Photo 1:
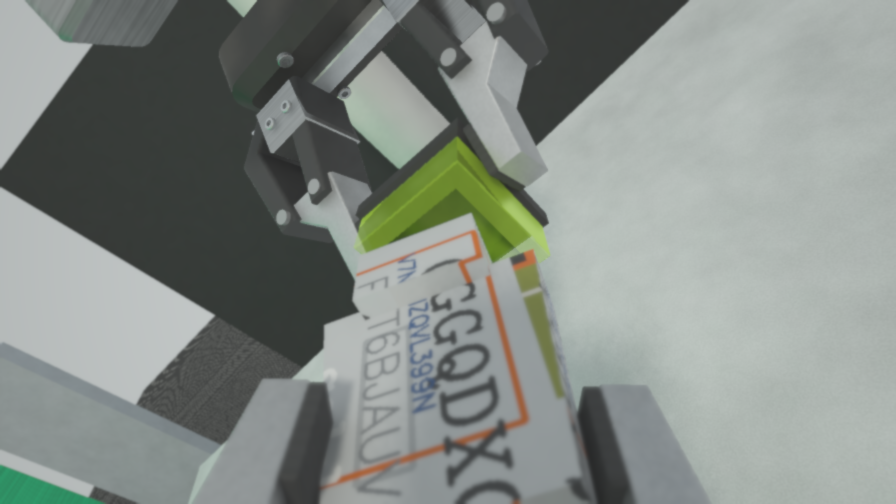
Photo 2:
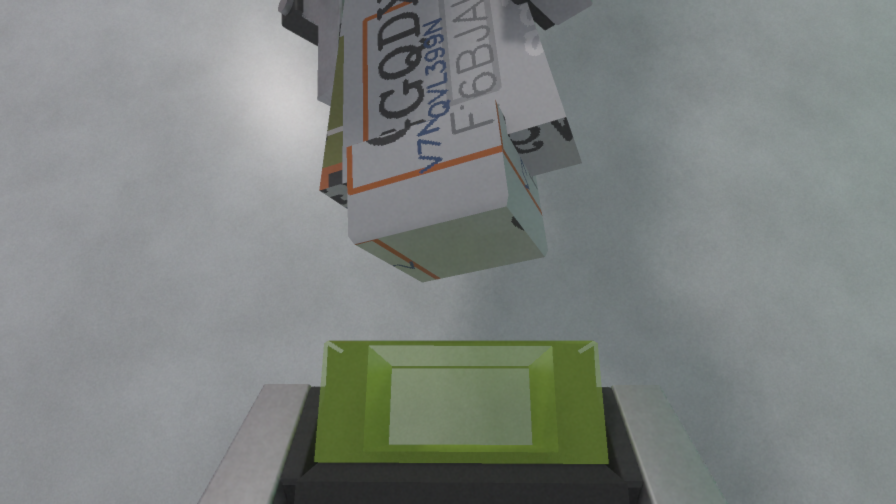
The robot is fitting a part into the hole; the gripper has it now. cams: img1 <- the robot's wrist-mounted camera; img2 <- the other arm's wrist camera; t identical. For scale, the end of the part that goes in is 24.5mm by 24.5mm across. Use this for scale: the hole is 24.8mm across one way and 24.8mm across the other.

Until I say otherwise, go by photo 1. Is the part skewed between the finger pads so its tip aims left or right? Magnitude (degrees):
Left, 5°

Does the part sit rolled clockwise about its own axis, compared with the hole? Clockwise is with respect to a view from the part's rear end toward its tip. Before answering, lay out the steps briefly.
Across its tip, its midline runs from [387, 295] to [487, 258]
Matched to the hole, that would run from [398, 308] to [477, 244]
So it's rolled about 21° clockwise
=> Yes

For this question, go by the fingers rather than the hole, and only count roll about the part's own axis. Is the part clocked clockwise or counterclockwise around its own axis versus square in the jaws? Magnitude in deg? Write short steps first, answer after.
Across its tip, its midline runs from [387, 295] to [487, 258]
Square in the fingers, that would run from [382, 279] to [490, 275]
So it's rolled about 22° counterclockwise
=> Counterclockwise, 22°

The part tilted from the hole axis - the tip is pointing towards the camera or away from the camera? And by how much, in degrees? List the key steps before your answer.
If it were straight, the part would be seen about 37° from end-on
It's seen about 34° from end-on
Its rear end leans 37 - 34 = 3° towards the camera, so its tip points away from the camera
=> Away, 3°

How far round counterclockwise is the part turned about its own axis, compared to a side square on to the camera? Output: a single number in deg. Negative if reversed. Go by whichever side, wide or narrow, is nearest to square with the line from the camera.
17

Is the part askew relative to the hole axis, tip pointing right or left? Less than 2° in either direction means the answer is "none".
Left

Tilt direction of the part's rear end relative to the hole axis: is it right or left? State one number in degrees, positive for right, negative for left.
5

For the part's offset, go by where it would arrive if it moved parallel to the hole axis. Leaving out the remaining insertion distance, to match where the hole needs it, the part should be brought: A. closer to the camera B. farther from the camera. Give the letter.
B

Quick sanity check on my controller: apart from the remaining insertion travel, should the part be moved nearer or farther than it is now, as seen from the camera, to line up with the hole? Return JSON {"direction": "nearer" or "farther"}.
{"direction": "farther"}
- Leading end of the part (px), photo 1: [436, 277]
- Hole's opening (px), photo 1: [452, 252]
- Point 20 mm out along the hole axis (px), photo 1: [451, 304]
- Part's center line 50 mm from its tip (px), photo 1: [457, 491]
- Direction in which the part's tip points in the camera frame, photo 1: [-0.07, -0.52, 0.85]
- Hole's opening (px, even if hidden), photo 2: [460, 357]
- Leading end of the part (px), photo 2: [457, 251]
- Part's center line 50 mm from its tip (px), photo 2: [433, 10]
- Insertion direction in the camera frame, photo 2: [0.00, 0.95, -0.32]
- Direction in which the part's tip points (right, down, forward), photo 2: [0.08, 0.93, -0.35]
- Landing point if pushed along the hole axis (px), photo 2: [457, 352]
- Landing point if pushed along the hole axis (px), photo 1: [438, 238]
